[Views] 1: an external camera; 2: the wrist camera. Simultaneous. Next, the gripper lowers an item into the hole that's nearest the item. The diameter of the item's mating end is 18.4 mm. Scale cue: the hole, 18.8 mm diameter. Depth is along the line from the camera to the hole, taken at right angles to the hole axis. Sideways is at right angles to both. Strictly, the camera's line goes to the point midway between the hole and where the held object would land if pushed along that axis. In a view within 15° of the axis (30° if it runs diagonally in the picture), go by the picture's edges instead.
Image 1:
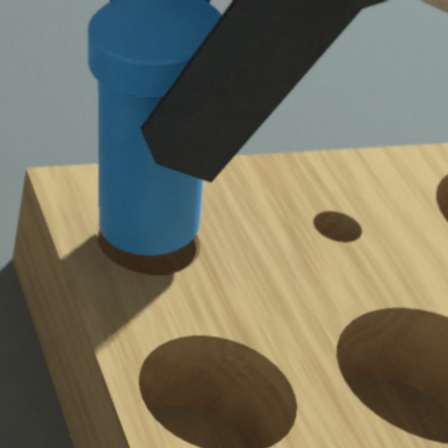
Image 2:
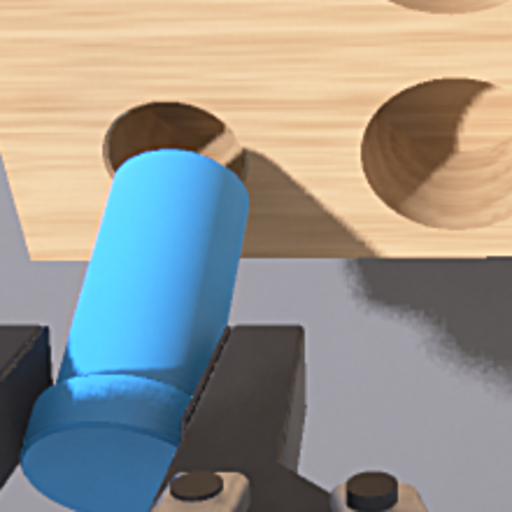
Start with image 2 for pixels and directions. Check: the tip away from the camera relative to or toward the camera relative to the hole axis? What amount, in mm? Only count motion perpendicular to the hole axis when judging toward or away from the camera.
away, 0.6 mm

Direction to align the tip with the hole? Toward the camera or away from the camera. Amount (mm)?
toward, 0.6 mm

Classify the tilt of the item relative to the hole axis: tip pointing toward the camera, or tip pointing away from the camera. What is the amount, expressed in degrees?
toward, 9 degrees

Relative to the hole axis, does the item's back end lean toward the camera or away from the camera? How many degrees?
away, 9 degrees

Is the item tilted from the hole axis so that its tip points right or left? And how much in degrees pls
left, 3 degrees

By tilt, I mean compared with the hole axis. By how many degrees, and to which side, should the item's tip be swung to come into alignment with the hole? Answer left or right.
3 degrees, right

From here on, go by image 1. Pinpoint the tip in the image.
(148, 227)

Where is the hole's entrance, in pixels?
(147, 239)

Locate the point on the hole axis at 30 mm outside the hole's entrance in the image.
(181, 108)

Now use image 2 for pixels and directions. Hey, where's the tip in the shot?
(183, 188)

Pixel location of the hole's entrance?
(175, 160)

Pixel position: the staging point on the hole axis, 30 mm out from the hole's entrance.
(127, 312)

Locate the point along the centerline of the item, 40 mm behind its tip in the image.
(122, 450)

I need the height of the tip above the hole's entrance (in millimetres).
4.7 mm

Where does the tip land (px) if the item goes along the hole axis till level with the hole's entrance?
(189, 167)

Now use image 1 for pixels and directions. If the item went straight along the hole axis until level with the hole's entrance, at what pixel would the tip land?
(143, 246)
